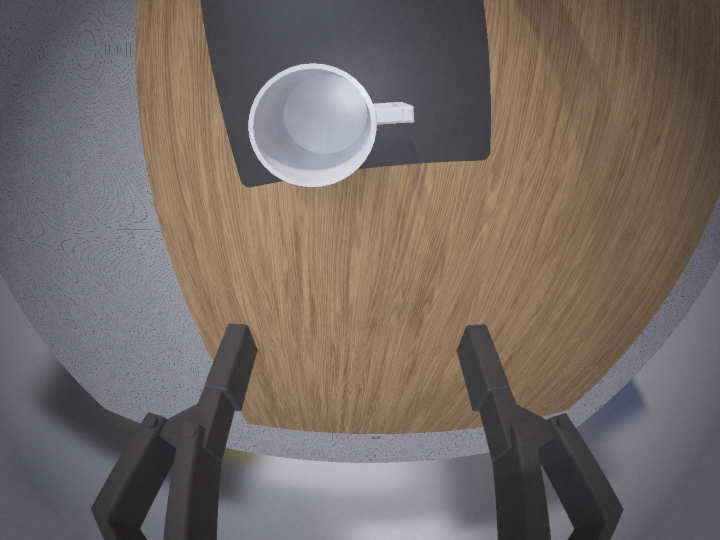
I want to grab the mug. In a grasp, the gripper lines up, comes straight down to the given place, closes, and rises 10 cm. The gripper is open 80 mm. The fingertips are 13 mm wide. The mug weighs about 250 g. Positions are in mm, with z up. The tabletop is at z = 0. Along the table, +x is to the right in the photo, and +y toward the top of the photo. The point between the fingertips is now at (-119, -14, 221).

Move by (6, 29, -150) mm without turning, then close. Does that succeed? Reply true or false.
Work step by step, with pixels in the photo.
Open fingertips: (313, 157) and (417, 158)
Their height above the table: 70 mm
Way in: clear.
The fingers overlap it by 23 mm from their tips.
Width at the pads: 12 mm
Once gripped, the pads press on it about 5° from head-on.
Weight: about 250 g
Center of mass: (327, 117), 38 mm horizontally from the middle of where it's gripped
The pads can hold that.
Answer: true

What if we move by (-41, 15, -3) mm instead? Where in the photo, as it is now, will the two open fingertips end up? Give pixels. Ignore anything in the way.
(160, 299) and (355, 305)

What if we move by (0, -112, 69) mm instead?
(291, 534) and (425, 534)

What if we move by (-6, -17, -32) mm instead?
(267, 310) and (425, 311)

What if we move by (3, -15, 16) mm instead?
(261, 393) and (467, 392)
